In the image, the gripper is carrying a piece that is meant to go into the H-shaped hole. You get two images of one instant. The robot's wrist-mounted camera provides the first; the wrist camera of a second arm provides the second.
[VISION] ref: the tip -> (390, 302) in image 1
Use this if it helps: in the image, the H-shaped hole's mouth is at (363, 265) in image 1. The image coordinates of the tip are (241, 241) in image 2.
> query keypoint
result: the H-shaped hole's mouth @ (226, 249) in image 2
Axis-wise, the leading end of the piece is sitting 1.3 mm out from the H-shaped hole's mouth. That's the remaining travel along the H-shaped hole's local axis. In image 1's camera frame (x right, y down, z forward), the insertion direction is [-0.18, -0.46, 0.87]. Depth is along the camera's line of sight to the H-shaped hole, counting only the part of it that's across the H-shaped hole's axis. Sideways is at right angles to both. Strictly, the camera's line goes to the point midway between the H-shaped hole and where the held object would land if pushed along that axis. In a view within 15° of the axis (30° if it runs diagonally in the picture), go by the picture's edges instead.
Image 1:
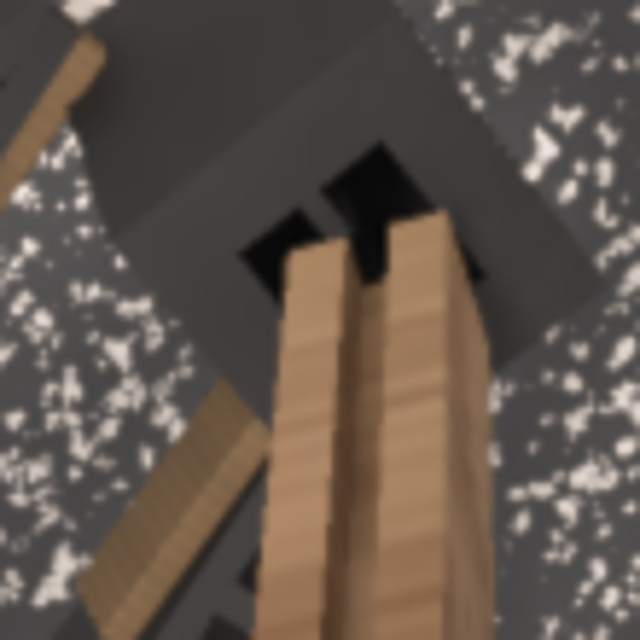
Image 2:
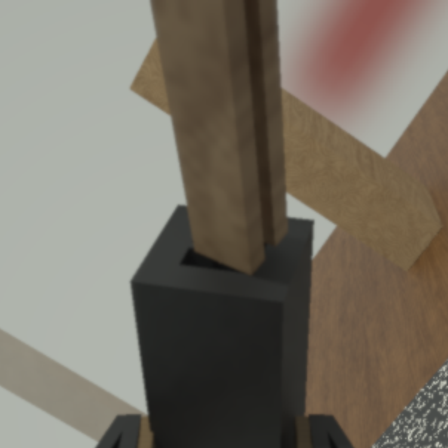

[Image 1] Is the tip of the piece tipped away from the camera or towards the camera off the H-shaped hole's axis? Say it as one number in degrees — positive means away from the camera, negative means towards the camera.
-2
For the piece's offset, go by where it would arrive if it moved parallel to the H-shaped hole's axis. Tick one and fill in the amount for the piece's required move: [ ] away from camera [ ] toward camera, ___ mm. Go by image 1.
Toward camera, 1.8 mm
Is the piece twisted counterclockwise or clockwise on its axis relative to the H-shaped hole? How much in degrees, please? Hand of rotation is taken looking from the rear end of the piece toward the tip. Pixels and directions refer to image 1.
Clockwise, 20 deg
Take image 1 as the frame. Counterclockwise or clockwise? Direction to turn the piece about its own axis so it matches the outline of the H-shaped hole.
Counterclockwise
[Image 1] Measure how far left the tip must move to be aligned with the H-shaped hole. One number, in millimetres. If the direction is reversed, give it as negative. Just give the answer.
0.3
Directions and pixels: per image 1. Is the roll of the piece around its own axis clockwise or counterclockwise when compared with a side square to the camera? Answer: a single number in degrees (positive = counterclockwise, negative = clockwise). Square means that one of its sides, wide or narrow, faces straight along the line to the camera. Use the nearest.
18
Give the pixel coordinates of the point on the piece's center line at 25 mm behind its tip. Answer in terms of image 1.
(380, 582)
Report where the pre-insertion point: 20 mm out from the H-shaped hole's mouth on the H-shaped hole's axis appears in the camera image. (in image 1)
(444, 414)
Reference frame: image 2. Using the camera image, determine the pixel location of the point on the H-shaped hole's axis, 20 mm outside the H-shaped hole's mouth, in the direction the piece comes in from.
(219, 74)
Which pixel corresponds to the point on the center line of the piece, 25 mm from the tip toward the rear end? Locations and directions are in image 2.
(218, 37)
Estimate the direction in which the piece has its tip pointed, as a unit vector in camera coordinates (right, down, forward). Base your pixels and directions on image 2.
[0.09, 0.56, 0.82]
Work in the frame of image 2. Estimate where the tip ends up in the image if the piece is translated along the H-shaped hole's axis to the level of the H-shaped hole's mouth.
(241, 251)
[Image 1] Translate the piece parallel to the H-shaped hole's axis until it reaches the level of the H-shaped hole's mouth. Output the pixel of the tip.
(386, 293)
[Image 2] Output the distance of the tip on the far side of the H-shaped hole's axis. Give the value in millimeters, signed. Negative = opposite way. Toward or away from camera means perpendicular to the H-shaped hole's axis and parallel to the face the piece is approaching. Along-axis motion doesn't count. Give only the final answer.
-0.5
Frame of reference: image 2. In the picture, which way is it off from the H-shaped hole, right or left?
right
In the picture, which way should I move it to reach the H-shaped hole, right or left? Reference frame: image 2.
left
